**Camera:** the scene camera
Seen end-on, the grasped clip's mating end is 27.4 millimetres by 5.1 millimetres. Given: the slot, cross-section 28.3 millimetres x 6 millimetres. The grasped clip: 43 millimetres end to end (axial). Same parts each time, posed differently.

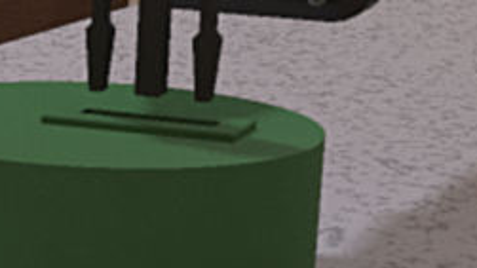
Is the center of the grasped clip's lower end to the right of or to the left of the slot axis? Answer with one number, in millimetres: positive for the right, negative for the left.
0
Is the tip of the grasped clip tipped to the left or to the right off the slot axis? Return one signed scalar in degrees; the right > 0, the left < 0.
0
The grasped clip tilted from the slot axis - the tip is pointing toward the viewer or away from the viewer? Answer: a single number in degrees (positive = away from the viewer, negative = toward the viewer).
0

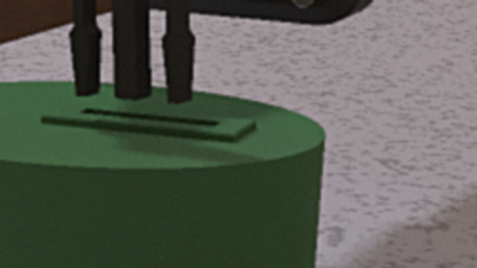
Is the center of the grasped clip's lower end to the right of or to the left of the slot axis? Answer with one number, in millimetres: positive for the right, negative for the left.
-3
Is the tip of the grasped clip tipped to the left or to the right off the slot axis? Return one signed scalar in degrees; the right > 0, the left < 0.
5
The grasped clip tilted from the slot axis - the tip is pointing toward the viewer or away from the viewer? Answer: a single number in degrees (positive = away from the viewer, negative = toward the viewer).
-1

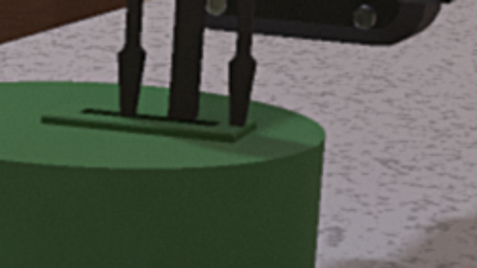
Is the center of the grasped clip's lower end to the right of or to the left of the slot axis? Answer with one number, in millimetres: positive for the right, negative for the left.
7
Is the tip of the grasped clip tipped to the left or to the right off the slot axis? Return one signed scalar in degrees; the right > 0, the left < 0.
-1
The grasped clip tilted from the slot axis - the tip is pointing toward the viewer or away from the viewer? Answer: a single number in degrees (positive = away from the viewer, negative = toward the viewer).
0

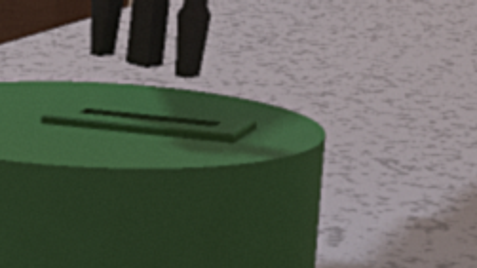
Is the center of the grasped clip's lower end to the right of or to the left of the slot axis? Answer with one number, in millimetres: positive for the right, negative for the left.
-2
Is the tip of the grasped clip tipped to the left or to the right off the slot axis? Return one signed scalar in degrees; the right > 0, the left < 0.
-3
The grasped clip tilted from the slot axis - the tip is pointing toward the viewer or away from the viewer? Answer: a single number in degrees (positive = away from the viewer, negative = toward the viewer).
1

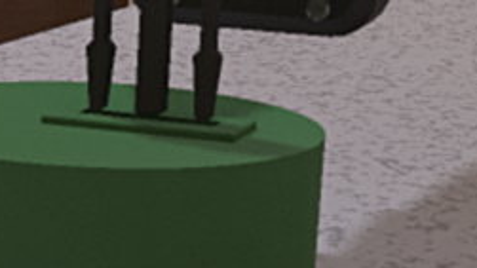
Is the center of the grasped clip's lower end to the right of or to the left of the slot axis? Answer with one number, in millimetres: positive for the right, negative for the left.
0
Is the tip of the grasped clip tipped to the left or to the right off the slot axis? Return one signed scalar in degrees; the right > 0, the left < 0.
0
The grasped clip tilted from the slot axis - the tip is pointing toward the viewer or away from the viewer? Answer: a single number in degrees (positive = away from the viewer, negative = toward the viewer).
0

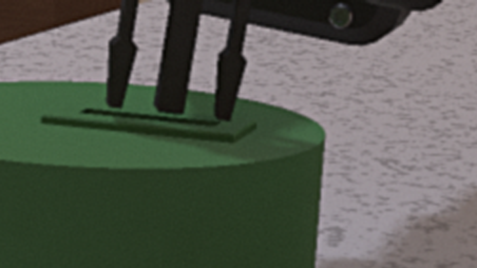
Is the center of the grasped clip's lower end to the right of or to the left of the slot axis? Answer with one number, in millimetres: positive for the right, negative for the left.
4
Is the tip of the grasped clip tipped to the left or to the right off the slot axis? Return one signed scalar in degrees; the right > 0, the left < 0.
-6
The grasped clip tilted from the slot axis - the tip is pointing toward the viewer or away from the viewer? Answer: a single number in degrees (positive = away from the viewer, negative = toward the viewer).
2

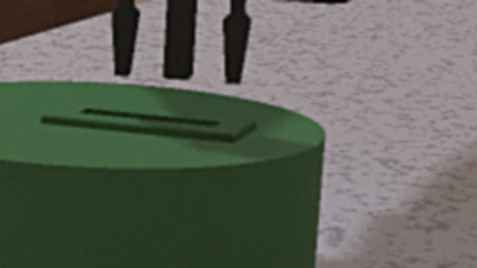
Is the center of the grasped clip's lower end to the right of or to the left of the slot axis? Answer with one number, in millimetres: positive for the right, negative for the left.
5
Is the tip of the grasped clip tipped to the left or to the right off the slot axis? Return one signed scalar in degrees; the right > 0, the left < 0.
0
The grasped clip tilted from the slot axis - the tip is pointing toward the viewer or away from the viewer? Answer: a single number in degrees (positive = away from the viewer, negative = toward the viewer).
0

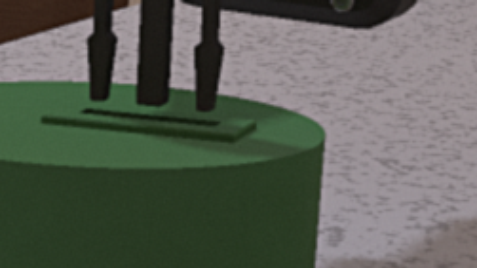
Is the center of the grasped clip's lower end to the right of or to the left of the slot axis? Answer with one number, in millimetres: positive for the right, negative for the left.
0
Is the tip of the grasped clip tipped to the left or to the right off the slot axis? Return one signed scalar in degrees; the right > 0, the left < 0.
0
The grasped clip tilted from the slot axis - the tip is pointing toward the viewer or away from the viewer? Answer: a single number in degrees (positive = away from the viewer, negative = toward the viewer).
0
